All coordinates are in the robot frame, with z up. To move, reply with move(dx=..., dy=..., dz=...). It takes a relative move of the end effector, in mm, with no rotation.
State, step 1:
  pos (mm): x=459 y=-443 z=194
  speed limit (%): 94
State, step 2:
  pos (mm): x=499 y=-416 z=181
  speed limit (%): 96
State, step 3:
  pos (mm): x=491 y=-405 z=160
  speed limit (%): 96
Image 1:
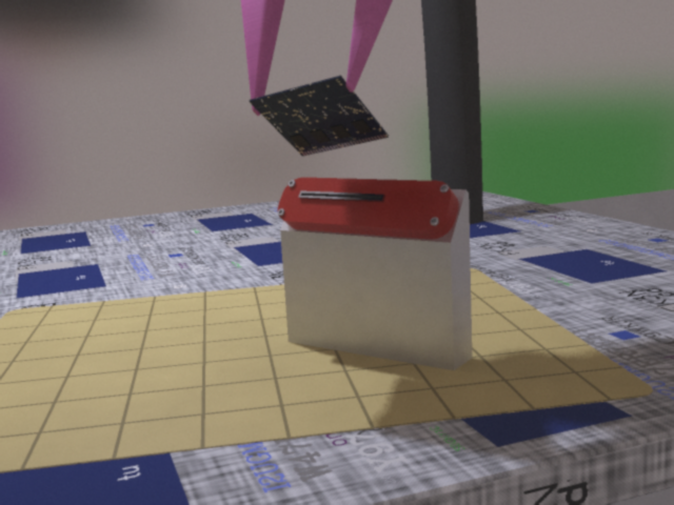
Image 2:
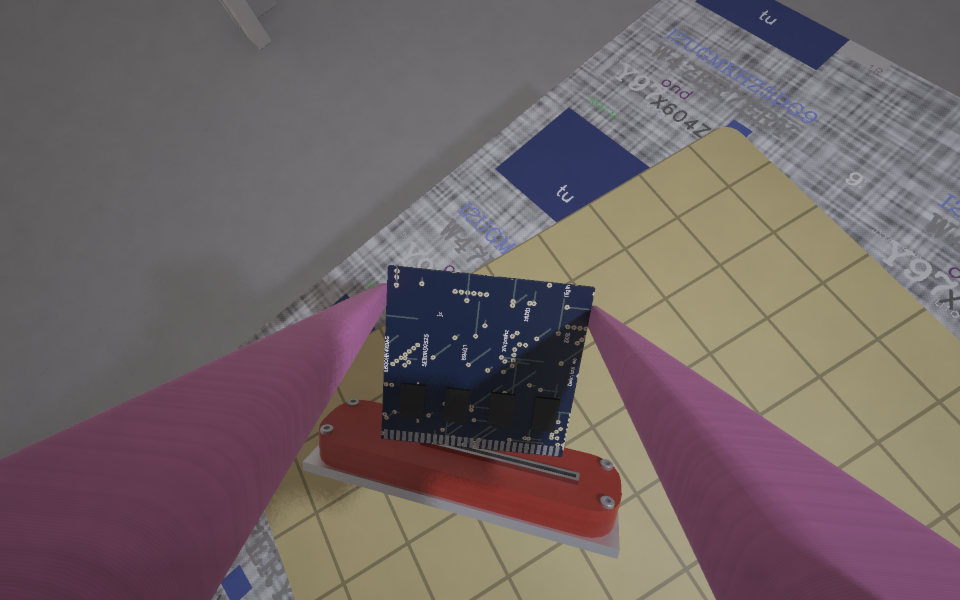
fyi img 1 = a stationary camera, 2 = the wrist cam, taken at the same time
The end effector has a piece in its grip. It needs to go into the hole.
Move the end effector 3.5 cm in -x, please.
move(dx=-35, dy=0, dz=0)
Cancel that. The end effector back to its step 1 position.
move(dx=-32, dy=-38, dz=34)
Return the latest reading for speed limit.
96%
